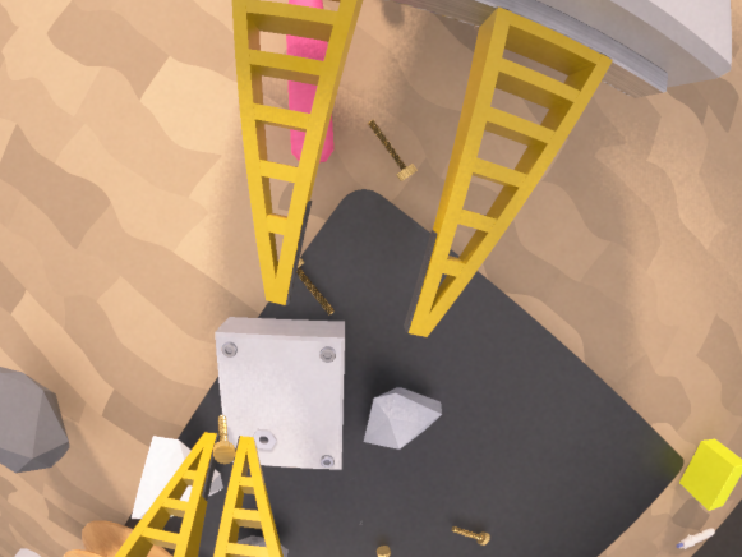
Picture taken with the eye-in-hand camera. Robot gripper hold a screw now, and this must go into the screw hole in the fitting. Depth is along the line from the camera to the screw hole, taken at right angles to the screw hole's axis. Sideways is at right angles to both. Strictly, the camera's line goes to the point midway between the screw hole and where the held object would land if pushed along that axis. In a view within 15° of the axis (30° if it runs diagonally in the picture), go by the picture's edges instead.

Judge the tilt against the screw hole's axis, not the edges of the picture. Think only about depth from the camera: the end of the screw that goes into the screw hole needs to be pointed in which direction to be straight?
Toward the camera
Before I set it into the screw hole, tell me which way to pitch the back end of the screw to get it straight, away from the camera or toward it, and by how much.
Away from the camera by 9.3°
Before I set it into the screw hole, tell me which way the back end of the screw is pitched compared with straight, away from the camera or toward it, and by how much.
Toward the camera by 9.3°
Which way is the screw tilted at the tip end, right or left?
Left
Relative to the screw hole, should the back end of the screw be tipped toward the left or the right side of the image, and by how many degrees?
Toward the left side, 15.4 degrees
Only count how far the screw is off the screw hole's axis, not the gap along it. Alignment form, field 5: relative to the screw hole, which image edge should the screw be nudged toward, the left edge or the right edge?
Right edge
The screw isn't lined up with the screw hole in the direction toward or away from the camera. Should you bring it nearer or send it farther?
Farther
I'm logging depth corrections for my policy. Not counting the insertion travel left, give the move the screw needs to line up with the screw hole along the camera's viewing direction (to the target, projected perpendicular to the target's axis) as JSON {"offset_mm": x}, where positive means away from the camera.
{"offset_mm": 3}
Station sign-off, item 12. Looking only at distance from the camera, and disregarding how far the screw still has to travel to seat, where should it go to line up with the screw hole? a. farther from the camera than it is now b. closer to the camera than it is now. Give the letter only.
a
